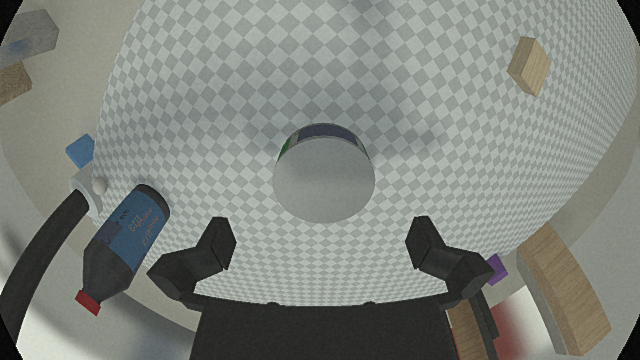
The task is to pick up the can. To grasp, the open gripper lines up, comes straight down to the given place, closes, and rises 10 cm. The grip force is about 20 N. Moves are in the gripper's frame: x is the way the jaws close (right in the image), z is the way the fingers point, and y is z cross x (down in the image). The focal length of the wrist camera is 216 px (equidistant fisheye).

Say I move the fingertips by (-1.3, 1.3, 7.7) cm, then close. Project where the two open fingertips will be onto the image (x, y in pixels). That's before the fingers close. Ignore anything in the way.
(249, 178) and (364, 177)

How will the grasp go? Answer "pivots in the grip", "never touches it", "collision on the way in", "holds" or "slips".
collision on the way in

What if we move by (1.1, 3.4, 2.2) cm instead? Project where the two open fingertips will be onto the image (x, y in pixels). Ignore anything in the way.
(266, 240) and (401, 238)

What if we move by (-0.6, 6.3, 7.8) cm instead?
(265, 217) and (365, 217)

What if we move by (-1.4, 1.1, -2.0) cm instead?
(207, 265) and (389, 270)

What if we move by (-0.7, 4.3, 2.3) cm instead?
(246, 245) and (377, 246)

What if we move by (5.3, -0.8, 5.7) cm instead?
(322, 167) and (445, 168)

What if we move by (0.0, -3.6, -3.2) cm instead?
(186, 226) and (455, 225)

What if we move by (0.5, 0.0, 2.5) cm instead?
(250, 203) and (405, 202)

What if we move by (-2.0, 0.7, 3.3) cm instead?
(223, 203) and (365, 204)
